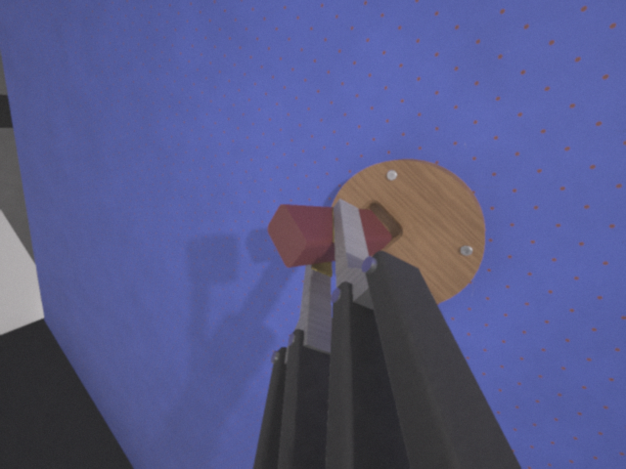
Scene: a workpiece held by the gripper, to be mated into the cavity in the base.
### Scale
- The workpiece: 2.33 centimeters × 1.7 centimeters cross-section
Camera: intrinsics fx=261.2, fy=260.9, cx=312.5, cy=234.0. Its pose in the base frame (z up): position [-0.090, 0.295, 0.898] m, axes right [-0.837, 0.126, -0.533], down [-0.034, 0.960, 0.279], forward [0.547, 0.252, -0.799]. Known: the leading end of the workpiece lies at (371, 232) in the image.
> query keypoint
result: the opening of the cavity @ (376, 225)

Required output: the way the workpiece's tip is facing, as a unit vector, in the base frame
[-0.24, 0.24, -0.94]
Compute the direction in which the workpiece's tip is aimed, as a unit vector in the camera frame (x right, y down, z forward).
[0.73, -0.03, 0.68]
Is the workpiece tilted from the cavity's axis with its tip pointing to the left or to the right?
right
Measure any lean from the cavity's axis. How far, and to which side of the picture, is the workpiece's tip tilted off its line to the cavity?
16° to the right
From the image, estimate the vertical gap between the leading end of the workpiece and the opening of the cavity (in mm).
12.7 mm
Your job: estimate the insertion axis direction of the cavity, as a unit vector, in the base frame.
[0.00, 0.00, -1.00]
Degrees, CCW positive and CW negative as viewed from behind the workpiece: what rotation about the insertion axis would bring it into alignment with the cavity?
-5°
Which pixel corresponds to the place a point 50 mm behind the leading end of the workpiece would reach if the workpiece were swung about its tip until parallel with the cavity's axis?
(328, 265)
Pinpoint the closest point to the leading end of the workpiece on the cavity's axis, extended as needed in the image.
(369, 231)
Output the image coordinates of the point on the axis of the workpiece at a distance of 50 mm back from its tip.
(304, 234)
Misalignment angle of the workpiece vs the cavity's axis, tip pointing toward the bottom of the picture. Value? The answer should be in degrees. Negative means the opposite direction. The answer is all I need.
11
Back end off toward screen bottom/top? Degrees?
Toward screen top, 11°
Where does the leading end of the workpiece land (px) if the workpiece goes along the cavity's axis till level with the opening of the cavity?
(378, 226)
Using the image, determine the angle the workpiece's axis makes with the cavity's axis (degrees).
20 degrees
